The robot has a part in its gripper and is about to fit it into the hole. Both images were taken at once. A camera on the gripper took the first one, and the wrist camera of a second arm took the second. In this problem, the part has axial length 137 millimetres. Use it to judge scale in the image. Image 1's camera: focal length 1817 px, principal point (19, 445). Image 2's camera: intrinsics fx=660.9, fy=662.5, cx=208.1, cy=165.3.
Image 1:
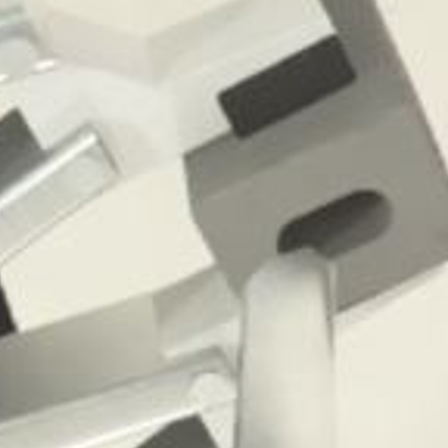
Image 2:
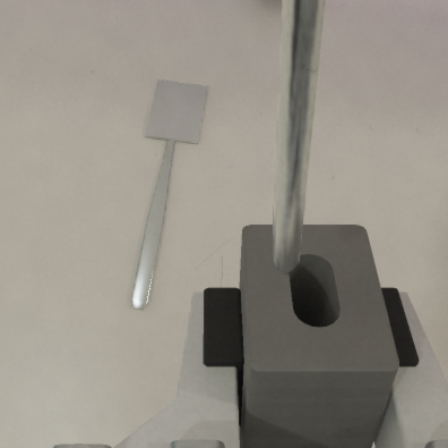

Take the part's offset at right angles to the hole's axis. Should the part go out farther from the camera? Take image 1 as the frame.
Yes

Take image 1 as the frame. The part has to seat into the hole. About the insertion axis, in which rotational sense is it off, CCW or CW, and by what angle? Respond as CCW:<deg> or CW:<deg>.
CW:3

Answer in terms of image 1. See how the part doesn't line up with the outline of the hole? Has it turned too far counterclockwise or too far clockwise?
clockwise

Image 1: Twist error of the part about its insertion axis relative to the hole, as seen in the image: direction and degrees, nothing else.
clockwise 3°

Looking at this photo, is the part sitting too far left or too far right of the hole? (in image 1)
It's sitting too far left.

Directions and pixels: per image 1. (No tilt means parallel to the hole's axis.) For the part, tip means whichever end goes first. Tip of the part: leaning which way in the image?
Right
